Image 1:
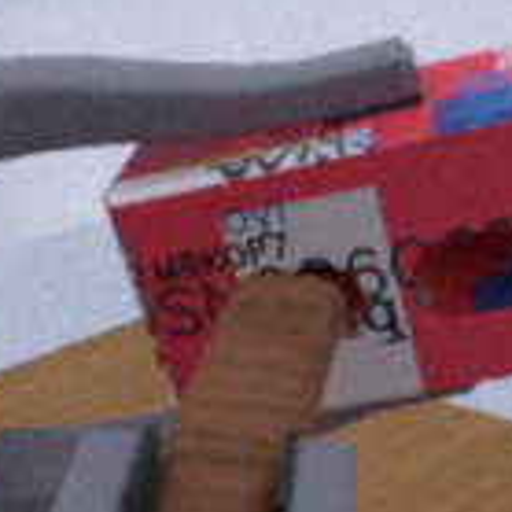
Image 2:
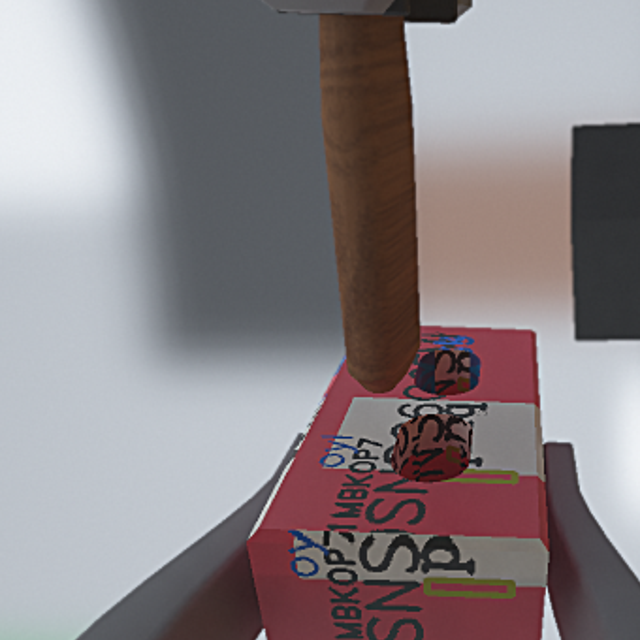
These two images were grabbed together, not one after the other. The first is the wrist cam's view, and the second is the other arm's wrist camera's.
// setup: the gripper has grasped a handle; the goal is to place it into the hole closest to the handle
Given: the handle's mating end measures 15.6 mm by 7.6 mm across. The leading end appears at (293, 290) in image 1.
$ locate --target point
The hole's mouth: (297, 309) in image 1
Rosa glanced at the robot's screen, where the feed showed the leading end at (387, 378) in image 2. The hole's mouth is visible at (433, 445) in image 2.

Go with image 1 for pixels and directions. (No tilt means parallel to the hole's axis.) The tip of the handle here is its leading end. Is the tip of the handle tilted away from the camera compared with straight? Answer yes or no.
no
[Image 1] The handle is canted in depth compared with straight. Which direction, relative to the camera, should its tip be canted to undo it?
Away from the camera
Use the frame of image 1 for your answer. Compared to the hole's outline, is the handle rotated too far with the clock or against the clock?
with
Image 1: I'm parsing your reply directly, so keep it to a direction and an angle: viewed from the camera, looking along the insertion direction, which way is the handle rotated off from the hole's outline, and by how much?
clockwise 16°
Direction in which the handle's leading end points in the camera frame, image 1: [0.11, -0.50, 0.86]
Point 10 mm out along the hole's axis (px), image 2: (432, 390)
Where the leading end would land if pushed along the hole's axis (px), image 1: (300, 261)
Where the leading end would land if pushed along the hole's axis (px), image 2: (390, 436)
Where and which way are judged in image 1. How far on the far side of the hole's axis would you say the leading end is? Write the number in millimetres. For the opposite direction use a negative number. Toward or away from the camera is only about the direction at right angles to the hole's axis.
-7
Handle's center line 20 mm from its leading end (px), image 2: (378, 254)
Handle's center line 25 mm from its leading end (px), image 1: (261, 376)
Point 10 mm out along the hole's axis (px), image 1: (291, 339)
